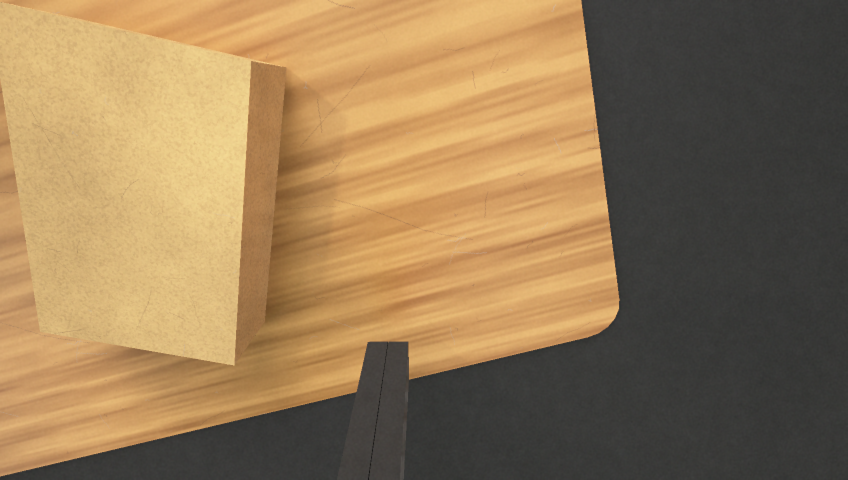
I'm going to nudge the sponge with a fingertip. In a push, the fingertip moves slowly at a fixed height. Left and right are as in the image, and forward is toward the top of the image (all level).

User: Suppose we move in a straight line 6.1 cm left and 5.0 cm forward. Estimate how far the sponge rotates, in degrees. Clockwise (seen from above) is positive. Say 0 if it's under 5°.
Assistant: 0

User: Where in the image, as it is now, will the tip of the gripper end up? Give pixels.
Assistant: [191, 227]

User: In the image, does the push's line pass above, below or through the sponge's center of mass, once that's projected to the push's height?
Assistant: Through it
